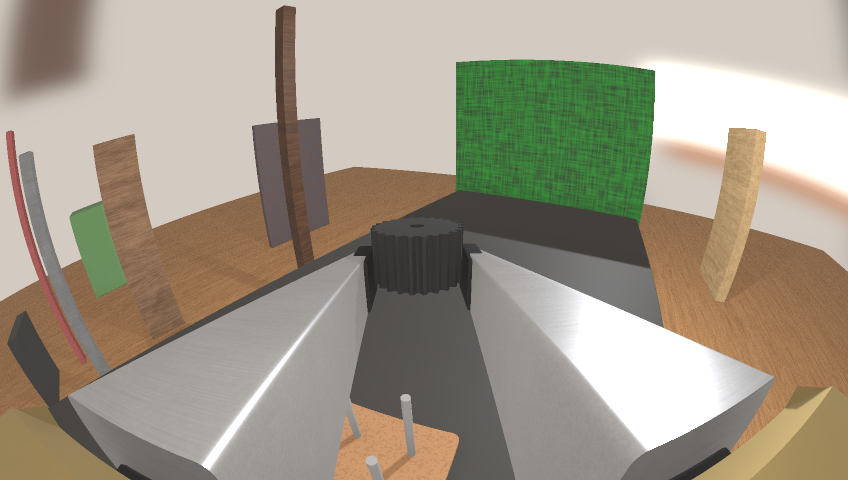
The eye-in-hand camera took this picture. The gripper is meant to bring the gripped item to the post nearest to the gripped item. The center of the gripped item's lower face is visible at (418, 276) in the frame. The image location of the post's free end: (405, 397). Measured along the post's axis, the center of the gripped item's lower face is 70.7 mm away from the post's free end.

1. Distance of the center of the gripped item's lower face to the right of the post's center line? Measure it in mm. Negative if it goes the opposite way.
9.4
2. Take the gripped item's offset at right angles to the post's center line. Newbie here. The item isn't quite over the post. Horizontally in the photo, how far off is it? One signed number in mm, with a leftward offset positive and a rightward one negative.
-9.4 mm
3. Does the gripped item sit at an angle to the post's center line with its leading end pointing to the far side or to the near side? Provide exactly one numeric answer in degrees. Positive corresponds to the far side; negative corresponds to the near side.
-8
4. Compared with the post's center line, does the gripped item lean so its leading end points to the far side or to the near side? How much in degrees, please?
Near side, 8 degrees
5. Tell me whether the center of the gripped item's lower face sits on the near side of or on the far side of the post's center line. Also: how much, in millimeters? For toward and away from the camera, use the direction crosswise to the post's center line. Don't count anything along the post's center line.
Far side, 8.6 mm
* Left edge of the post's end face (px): (400, 398)
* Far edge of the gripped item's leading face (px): (416, 264)
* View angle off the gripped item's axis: 68 degrees
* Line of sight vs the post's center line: 38 degrees
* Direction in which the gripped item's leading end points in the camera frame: [0.01, 0.97, 0.25]
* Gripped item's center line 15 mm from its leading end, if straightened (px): (417, 245)
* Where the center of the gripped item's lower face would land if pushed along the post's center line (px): (421, 385)
